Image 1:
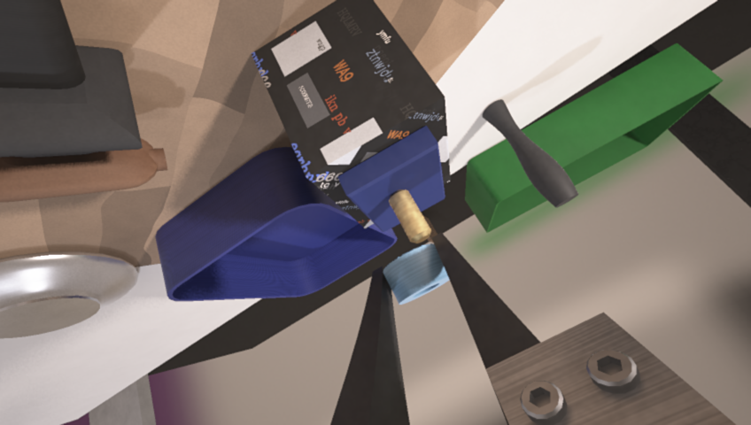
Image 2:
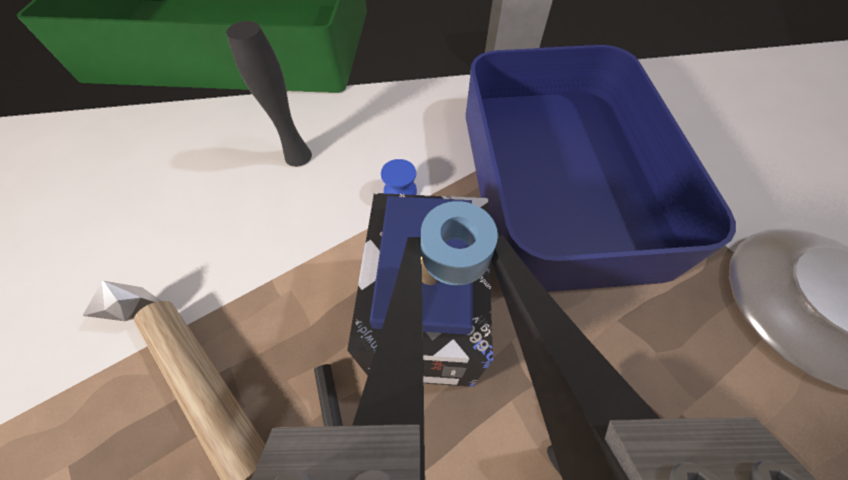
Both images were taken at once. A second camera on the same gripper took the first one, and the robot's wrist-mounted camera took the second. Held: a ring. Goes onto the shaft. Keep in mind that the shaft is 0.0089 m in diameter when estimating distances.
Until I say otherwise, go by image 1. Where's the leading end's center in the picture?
(409, 258)

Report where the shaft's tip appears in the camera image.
(422, 239)

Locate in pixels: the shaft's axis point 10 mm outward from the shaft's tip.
(436, 262)

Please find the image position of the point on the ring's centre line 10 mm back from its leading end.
(422, 283)

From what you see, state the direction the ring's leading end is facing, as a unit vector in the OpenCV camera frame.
[-0.43, -0.82, 0.37]

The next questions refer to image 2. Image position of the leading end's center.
(455, 253)

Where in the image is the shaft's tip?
(431, 248)

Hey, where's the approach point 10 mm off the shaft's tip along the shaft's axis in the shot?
(431, 232)

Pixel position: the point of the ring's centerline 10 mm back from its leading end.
(458, 237)

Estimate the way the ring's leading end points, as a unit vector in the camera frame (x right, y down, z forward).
[0.00, 0.50, 0.86]

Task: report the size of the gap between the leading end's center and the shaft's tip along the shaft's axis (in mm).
4.7 mm

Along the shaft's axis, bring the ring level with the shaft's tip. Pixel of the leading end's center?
(454, 260)

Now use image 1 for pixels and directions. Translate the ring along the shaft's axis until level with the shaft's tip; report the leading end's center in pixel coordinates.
(403, 247)

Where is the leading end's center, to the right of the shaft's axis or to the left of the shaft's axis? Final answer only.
left

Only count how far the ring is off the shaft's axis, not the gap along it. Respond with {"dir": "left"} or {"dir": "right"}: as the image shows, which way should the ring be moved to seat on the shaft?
{"dir": "right"}

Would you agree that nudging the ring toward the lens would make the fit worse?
Yes

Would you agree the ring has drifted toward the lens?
Yes

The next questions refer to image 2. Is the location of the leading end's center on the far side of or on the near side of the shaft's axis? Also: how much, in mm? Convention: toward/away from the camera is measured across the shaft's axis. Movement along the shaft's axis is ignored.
near side, 3.6 mm

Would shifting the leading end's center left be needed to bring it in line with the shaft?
yes

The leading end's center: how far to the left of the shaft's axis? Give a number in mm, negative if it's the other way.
-7.9
